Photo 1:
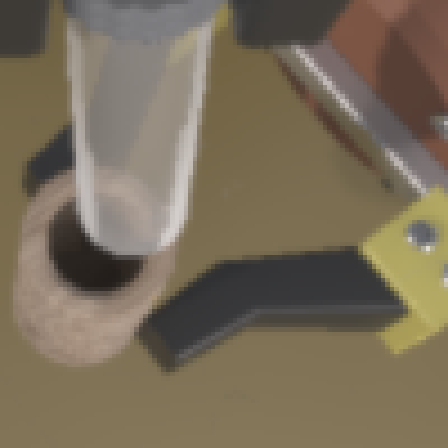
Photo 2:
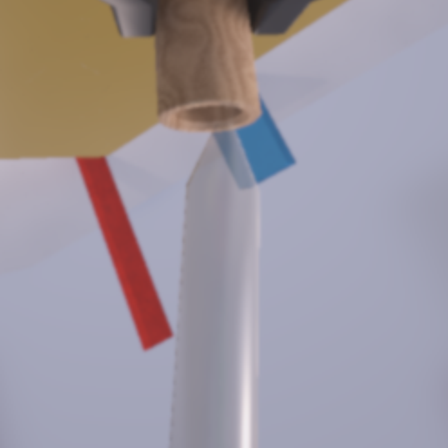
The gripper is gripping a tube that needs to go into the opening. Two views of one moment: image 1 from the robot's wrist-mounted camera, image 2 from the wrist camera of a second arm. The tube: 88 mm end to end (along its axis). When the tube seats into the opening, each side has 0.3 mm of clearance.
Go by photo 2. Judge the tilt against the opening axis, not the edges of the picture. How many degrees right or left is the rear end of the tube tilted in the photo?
7° left.
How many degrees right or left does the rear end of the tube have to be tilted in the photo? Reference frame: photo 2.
7° right.
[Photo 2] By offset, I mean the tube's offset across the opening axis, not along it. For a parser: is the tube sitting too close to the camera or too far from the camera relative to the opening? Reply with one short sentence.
It is too close to the camera.
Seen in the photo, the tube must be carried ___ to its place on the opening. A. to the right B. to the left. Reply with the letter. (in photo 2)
B
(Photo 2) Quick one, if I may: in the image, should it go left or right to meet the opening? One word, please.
left
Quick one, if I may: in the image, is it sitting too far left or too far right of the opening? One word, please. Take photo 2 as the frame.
right
